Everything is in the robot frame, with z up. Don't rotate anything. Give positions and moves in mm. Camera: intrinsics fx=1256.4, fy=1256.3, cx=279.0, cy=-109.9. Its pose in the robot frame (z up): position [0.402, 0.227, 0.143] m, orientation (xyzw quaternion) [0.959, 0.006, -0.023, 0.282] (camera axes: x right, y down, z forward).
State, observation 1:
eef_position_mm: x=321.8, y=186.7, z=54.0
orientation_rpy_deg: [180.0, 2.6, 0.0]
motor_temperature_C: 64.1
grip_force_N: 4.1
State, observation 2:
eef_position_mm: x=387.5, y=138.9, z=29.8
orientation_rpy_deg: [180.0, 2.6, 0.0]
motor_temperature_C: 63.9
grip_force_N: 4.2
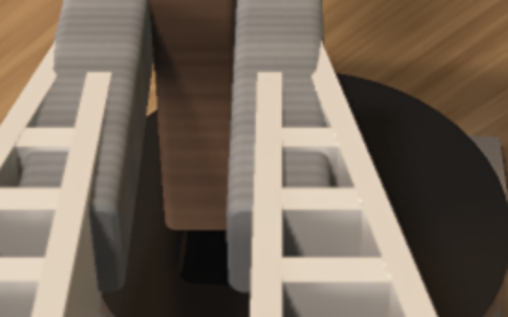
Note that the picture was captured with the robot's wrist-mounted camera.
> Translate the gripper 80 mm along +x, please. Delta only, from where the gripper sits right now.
x=80.0, y=0.0, z=0.0
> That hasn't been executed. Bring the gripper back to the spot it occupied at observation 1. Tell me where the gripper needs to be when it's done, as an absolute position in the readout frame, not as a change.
x=321.8, y=186.7, z=54.0
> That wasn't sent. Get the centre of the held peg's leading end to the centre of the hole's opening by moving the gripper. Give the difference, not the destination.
x=3.1, y=-3.6, z=4.3
